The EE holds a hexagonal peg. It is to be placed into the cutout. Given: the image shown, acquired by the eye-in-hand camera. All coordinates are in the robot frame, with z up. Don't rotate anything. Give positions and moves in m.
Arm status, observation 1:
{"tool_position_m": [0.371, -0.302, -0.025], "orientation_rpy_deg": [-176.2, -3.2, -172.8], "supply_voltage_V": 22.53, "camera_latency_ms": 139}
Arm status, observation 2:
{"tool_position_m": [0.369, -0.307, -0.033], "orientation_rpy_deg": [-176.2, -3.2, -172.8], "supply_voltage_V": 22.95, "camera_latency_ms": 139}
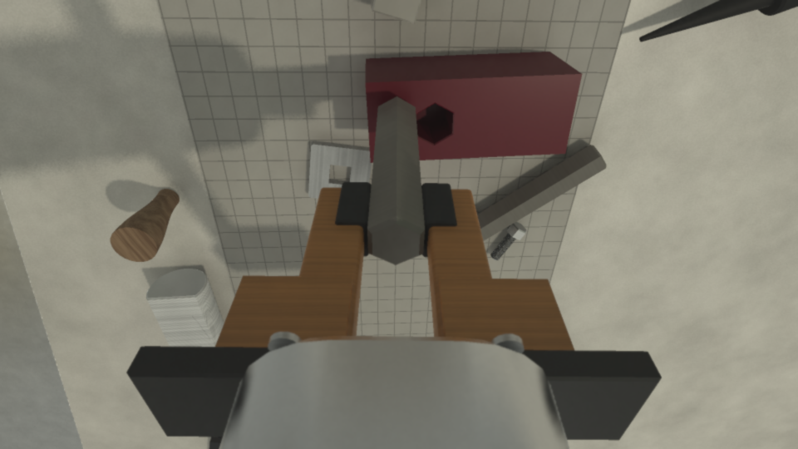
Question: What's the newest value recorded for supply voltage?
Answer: 22.95 V
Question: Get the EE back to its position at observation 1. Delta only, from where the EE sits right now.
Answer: [0.002, 0.005, 0.008]
